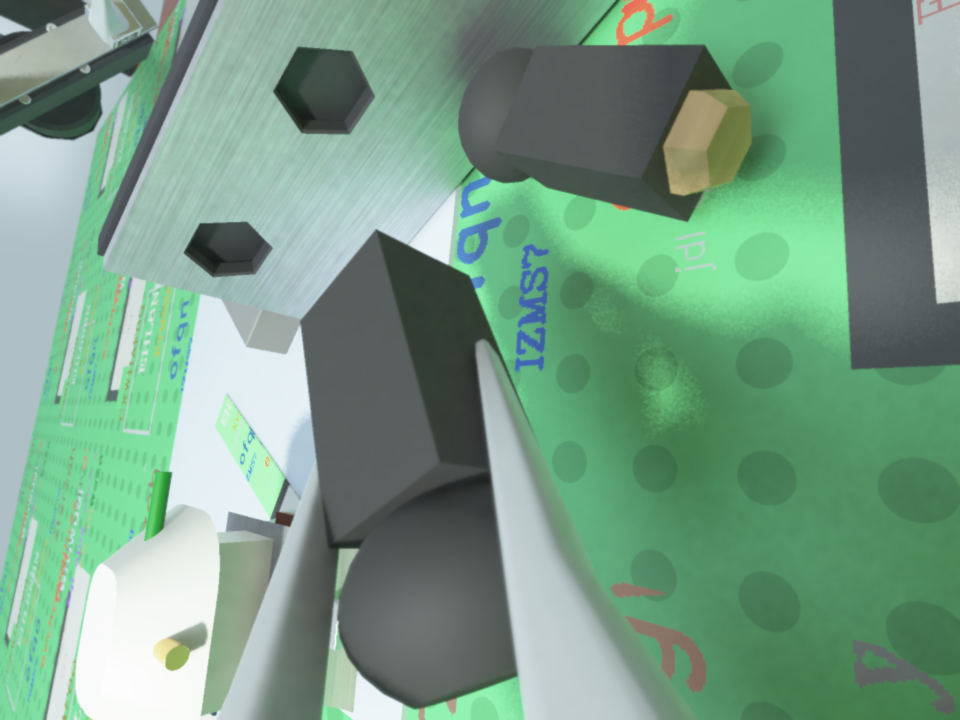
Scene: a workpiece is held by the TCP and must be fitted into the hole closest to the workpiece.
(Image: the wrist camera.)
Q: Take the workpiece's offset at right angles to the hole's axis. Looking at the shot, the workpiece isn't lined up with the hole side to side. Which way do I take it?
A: Right
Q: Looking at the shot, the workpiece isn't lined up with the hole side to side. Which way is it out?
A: Left
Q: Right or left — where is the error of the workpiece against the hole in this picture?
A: Left
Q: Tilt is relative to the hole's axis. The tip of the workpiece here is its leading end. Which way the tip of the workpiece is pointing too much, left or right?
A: It points too much to the right.
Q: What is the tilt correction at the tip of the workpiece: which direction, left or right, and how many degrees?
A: Left, 2°
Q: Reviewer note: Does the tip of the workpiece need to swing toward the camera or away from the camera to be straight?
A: The tip needs to swing 3° toward the camera.
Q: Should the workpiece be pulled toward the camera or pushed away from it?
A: pulled
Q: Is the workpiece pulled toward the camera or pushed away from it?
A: pushed
